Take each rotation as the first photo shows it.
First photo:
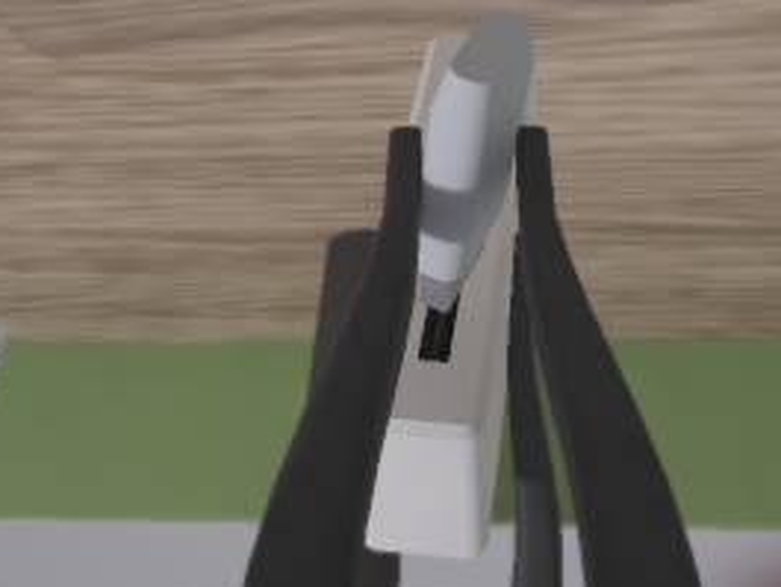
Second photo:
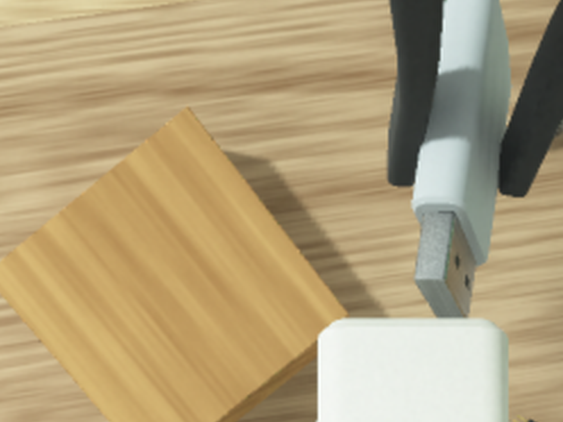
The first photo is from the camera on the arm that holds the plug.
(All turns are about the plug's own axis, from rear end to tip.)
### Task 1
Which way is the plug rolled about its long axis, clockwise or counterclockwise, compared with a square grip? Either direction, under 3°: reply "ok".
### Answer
Clockwise
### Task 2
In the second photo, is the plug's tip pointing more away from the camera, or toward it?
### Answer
Toward
